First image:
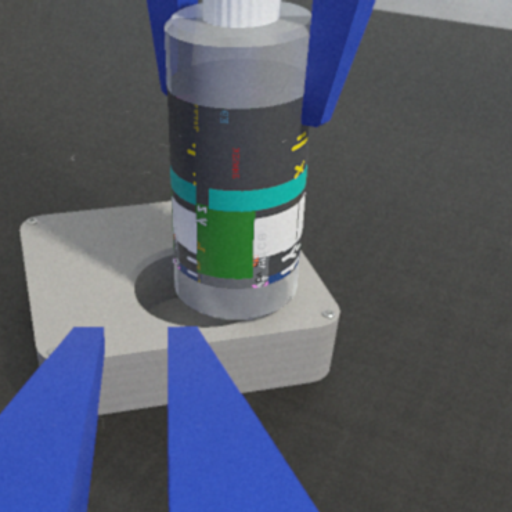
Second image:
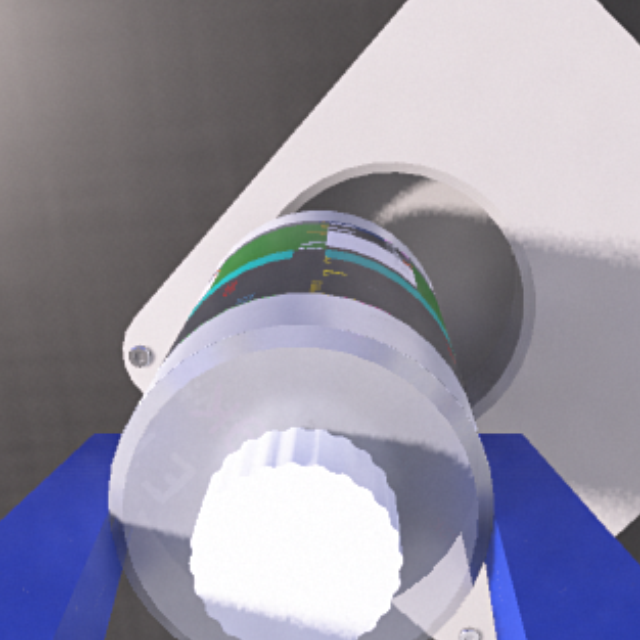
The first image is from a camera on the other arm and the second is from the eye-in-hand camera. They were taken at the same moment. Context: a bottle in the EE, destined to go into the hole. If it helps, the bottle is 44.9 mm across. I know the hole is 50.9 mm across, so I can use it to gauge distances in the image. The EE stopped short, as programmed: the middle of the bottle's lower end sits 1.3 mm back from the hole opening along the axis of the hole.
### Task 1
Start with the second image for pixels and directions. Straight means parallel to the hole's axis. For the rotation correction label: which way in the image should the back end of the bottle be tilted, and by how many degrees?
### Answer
Left, 3°
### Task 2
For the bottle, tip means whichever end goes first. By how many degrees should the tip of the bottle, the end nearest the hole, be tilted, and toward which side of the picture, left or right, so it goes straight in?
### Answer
3° to the right
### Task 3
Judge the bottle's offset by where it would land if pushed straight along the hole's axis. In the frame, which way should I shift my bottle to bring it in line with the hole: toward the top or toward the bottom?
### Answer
top
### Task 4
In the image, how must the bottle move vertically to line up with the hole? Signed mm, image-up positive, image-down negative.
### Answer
+3.4 mm
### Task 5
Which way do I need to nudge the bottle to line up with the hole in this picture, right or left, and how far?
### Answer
Right, 13.0 mm
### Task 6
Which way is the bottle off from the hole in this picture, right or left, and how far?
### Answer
Left, 13.0 mm
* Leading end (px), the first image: (235, 287)
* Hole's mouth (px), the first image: (201, 283)
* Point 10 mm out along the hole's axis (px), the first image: (201, 260)
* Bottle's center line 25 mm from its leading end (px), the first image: (236, 228)
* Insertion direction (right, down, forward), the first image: [0.00, 0.77, 0.64]
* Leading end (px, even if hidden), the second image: (321, 329)
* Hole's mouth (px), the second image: (389, 310)
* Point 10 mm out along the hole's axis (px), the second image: (389, 322)
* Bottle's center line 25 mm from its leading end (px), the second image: (317, 363)
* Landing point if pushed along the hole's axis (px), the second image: (321, 327)
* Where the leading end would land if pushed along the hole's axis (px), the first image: (235, 290)
